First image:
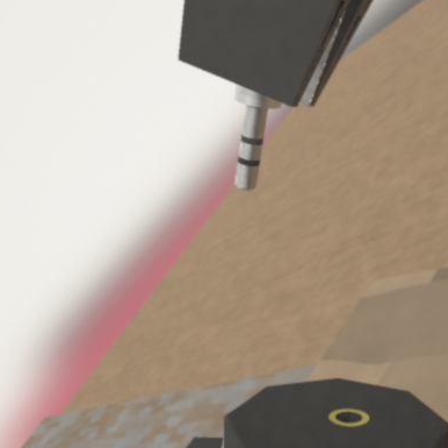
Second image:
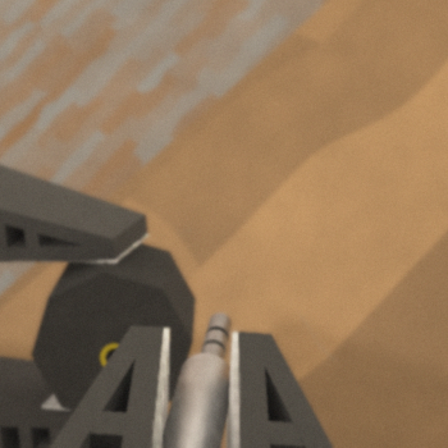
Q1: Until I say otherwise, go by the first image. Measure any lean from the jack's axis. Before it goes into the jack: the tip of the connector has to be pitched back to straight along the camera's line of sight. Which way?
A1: Toward the lens
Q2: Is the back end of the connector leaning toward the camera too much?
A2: Yes
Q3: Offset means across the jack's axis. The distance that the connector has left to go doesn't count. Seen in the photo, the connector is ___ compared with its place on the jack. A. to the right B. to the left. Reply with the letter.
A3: B
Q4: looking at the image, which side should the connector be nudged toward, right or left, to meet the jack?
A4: right
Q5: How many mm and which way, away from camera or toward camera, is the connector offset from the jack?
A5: 23.4 mm away from the camera.
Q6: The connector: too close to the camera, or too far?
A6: Too far
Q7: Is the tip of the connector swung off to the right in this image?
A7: No.
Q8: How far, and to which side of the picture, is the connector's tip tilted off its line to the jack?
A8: 9° to the left
